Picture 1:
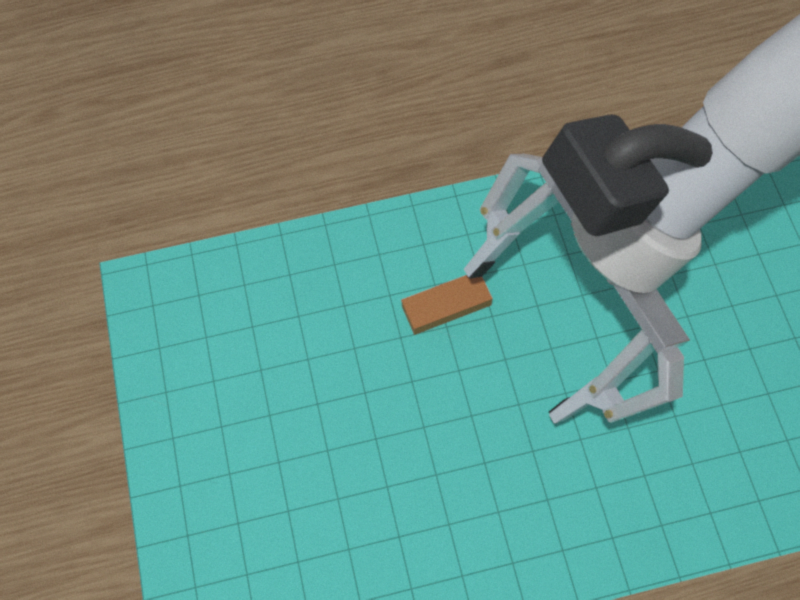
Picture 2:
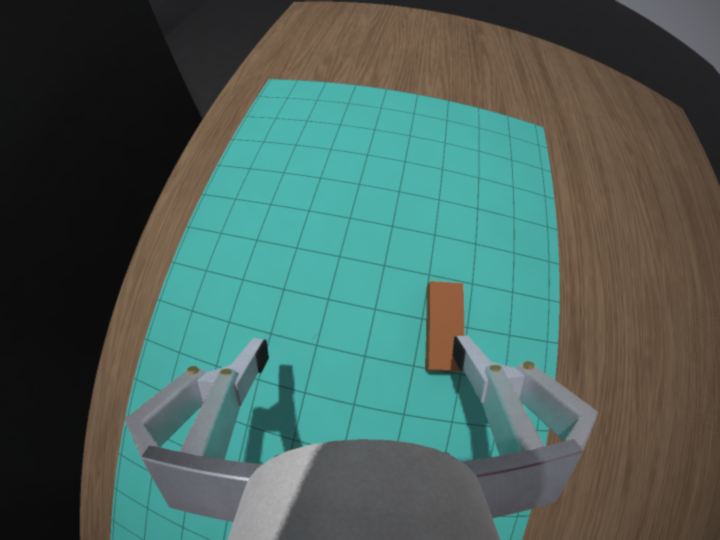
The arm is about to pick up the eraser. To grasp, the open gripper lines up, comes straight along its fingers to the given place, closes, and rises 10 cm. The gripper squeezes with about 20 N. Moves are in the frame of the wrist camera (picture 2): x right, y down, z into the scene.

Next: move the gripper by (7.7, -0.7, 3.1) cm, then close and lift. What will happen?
It's held firmly, and lifts cleanly.

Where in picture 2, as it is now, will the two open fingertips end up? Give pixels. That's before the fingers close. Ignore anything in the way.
(417, 325) and (551, 317)

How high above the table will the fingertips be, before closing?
1.0 cm

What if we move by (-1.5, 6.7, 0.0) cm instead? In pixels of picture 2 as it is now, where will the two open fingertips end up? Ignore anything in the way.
(251, 461) and (416, 464)

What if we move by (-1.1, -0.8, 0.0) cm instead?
(245, 331) and (430, 330)

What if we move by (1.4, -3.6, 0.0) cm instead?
(294, 274) and (481, 271)
